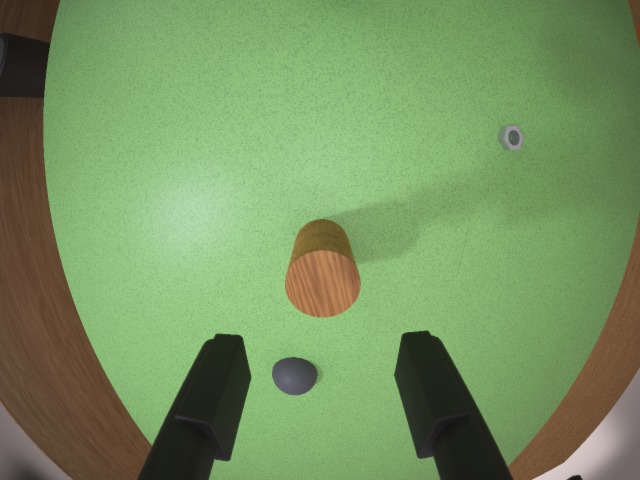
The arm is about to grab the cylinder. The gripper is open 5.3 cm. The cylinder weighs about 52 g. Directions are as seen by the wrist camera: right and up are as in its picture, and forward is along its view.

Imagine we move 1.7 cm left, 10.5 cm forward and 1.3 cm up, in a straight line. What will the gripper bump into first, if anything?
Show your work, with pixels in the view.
Path of the gripper's tip: (322, 359) to (296, 279)
Height above the table: 12.6 cm to 2.2 cm
After 6.2 cm, a finger hits the cylinder at (352, 285).
Answer: The cylinder

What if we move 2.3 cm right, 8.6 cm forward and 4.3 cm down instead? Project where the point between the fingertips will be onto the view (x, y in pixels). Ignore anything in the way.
(354, 362)

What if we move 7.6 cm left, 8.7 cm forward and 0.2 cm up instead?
(210, 296)

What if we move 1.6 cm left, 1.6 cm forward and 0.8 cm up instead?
(282, 323)

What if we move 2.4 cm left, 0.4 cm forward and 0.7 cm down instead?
(258, 369)
